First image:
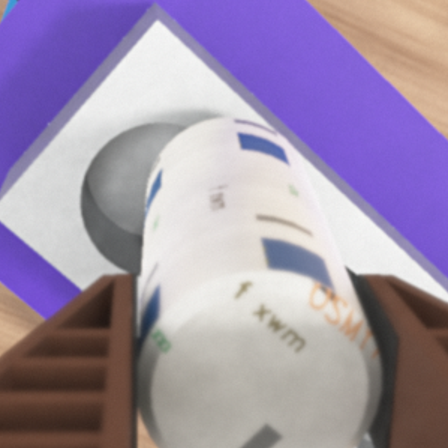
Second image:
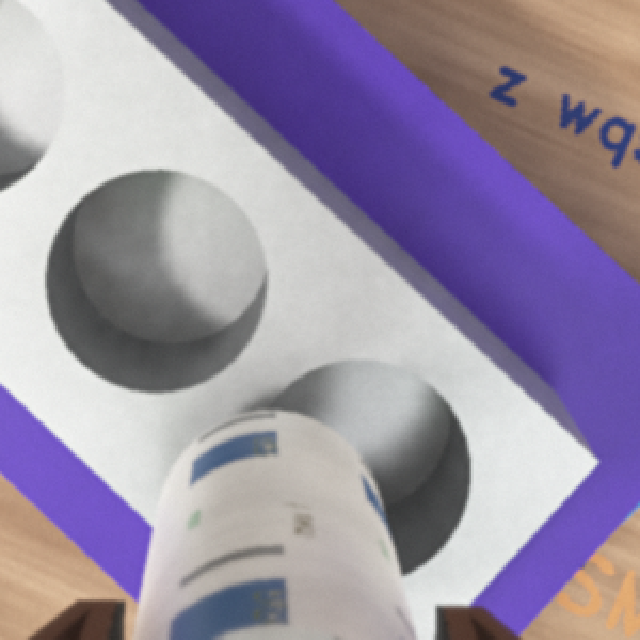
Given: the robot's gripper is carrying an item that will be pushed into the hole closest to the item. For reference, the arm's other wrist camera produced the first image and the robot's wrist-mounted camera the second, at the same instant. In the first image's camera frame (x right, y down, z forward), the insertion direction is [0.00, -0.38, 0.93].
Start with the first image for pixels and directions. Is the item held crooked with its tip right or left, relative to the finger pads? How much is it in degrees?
right, 1°
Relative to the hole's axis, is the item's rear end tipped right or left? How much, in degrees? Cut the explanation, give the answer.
left, 1°
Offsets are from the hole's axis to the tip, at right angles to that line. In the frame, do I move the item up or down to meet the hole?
down
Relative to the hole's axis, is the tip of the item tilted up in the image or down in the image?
up
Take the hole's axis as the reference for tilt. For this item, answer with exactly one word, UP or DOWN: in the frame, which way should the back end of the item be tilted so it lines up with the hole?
UP
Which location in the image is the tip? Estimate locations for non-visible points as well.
(227, 195)
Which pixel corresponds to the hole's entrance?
(159, 202)
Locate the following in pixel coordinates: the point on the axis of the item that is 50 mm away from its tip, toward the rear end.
(243, 295)
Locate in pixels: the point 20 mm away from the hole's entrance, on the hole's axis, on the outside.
(161, 231)
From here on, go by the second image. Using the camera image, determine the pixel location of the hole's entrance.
(359, 472)
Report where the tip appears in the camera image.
(269, 521)
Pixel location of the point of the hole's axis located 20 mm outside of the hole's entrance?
(366, 522)
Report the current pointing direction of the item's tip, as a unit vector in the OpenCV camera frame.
[-0.02, 0.08, 1.00]
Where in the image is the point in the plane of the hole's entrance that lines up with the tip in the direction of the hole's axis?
(270, 498)
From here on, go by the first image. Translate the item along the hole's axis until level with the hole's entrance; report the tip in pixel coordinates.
(223, 183)
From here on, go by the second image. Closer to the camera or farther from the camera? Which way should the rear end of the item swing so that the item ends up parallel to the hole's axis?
farther
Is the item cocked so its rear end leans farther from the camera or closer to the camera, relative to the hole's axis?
closer
